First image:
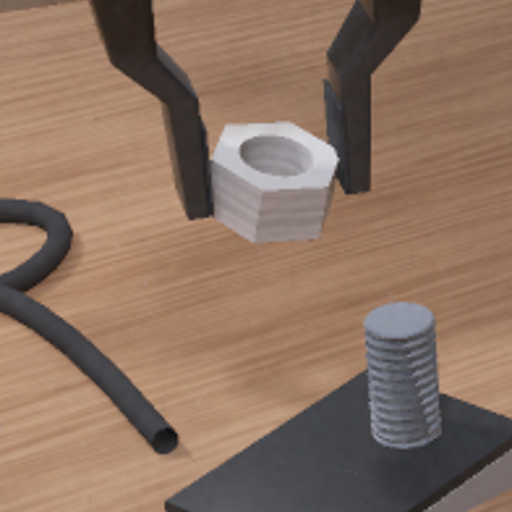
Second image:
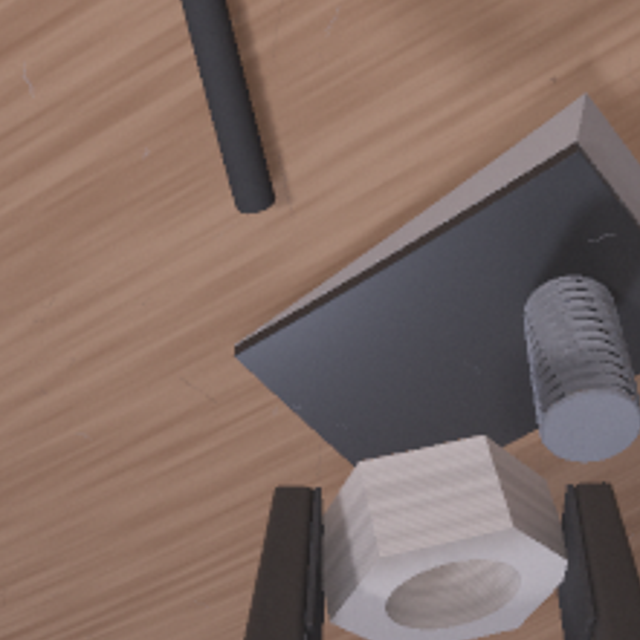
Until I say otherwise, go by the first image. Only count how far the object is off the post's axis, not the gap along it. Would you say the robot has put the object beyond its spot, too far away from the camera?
Yes
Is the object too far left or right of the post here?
left
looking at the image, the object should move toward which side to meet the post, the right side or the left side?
the right side
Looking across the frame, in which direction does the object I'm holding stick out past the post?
To the left.
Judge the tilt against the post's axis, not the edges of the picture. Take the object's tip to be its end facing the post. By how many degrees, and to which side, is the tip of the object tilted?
12.3° to the left
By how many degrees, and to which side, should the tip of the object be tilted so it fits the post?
12.3° to the right
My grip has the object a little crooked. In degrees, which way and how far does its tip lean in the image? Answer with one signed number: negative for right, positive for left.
12.3°
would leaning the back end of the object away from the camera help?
yes
